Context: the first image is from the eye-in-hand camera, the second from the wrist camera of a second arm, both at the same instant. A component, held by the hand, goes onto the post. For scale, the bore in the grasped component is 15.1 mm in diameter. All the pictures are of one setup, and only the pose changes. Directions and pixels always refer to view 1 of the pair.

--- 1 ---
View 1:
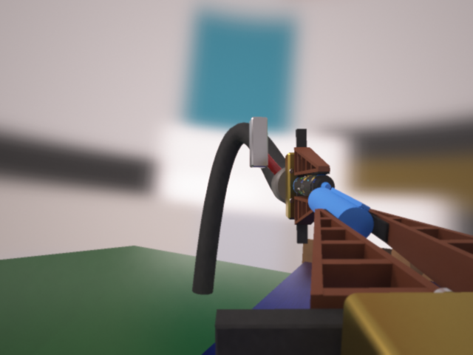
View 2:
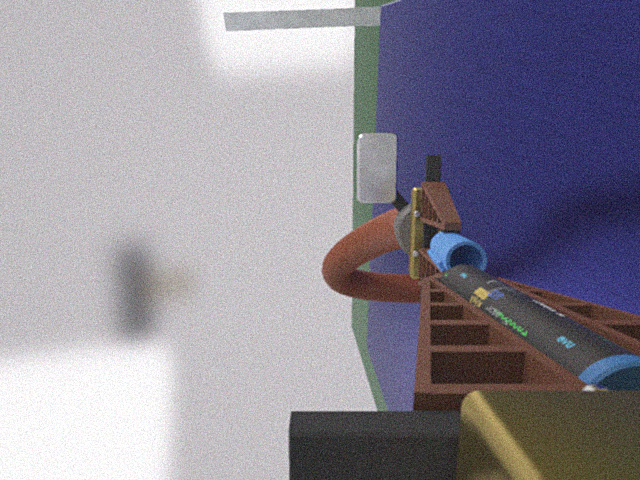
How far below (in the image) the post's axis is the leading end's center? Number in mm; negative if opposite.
10.4
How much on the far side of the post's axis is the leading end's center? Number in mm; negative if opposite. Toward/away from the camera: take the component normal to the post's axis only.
-5.3
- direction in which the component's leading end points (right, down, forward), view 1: [0.00, -0.15, 0.99]

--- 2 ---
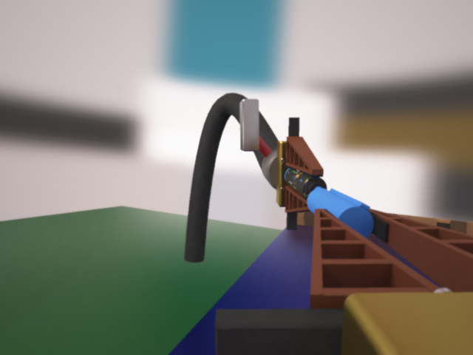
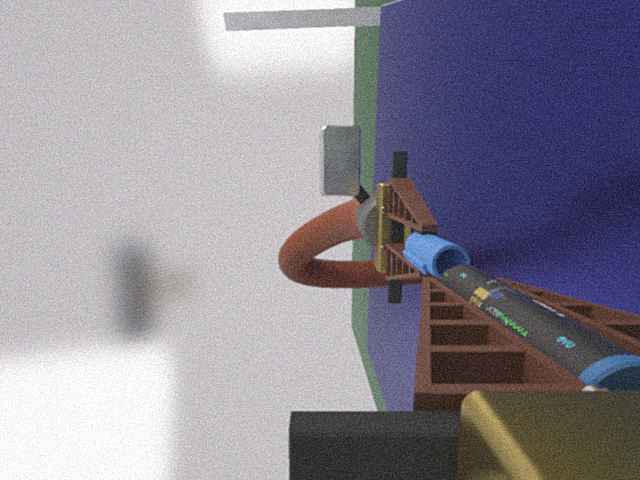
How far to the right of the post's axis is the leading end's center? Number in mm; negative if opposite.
-3.9
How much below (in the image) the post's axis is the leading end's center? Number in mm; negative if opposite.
4.2
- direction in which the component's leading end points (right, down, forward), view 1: [-0.02, -0.14, 0.99]

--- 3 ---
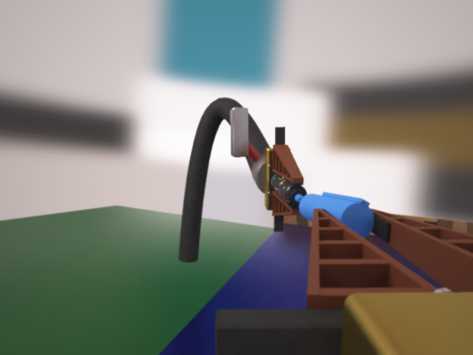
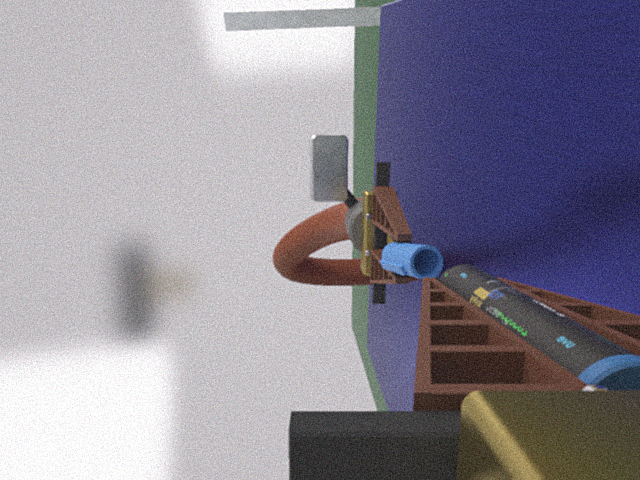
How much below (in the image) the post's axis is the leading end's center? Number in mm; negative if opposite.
-1.7
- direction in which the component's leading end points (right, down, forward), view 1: [-0.16, -0.03, 0.99]

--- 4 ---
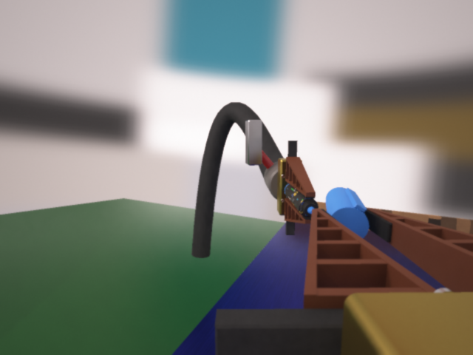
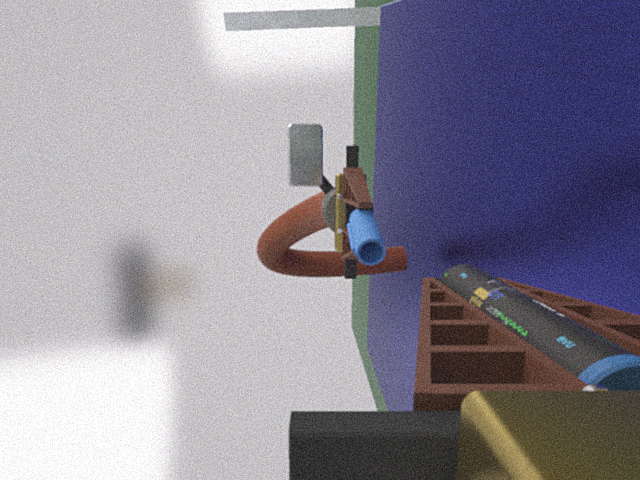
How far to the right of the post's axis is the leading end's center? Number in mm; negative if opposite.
0.3
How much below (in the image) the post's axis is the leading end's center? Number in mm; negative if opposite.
-27.6
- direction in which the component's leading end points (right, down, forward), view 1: [0.29, -0.16, 0.94]

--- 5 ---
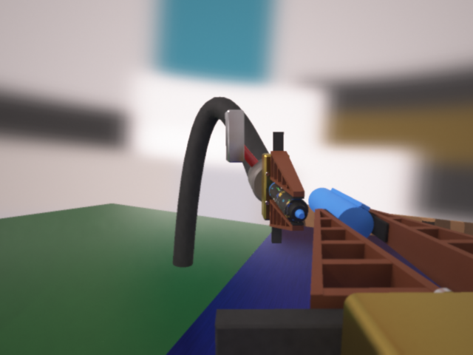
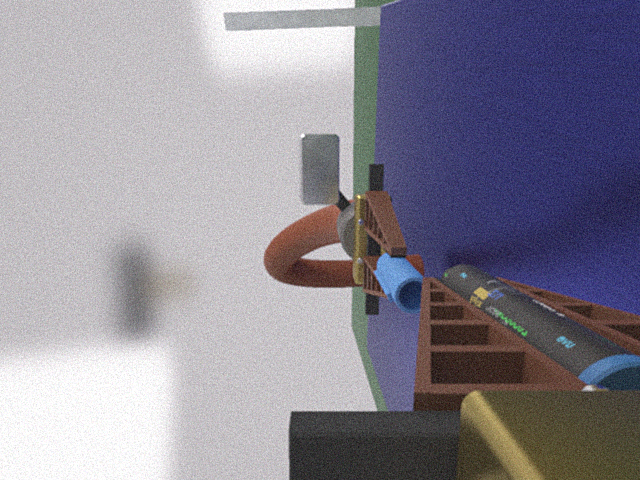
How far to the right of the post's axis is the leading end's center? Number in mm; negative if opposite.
11.3
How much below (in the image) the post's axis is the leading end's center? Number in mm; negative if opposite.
-14.1
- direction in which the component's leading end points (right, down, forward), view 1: [0.00, -0.15, 0.99]

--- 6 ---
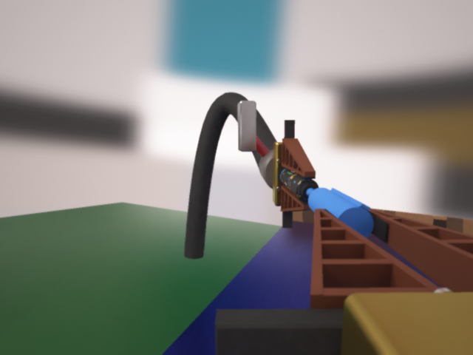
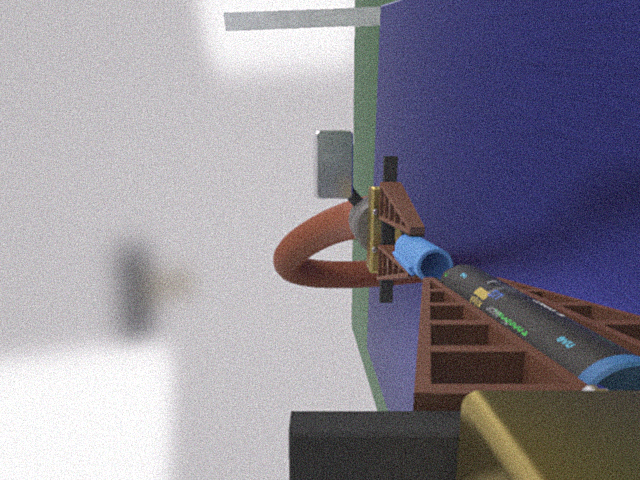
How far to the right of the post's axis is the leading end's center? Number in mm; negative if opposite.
0.0
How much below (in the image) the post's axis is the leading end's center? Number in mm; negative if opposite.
0.0
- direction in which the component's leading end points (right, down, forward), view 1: [0.00, -0.15, 0.99]
